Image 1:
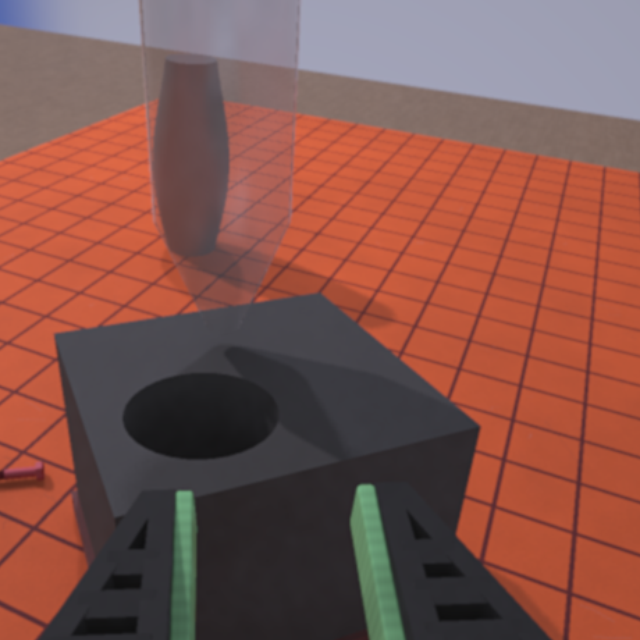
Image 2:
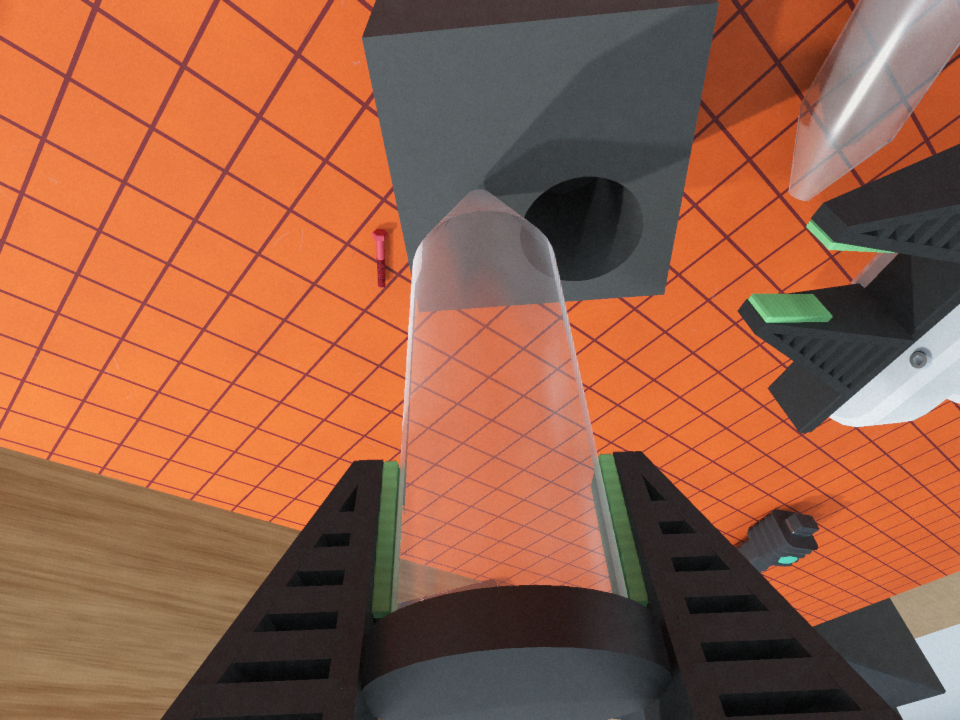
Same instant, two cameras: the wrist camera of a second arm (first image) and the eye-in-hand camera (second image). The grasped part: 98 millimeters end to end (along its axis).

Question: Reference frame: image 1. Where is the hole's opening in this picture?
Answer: [201, 411]
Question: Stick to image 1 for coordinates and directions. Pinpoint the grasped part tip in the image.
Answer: [223, 327]
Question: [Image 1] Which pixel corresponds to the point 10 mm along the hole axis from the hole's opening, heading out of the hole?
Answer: [200, 366]
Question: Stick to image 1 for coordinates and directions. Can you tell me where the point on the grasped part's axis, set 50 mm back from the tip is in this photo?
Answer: [221, 83]
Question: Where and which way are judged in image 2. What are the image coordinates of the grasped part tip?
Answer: [479, 203]
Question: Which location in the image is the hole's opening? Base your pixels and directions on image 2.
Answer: [581, 232]
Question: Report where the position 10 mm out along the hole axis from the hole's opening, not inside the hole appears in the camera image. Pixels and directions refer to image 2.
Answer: [587, 257]
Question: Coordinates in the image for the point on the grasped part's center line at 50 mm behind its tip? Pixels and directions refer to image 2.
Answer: [491, 369]
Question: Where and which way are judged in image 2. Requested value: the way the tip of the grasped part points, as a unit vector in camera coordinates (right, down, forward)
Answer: [-0.04, -0.73, 0.69]
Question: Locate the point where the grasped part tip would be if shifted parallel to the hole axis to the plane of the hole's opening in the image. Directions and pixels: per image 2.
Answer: [478, 192]
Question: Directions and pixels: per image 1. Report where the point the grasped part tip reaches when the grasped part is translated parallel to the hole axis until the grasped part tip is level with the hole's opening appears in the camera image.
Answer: [223, 345]
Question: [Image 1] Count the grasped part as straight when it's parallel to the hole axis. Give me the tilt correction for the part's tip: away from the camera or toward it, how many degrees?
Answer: Toward the camera, 2°
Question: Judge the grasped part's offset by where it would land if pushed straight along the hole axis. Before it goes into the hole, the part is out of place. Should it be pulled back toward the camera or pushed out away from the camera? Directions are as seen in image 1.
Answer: Pulled back
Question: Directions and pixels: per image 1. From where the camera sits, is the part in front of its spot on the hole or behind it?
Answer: behind
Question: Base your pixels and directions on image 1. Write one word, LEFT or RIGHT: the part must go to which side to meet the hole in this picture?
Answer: LEFT
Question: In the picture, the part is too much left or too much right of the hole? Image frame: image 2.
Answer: Too much left
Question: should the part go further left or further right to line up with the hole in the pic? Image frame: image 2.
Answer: further right
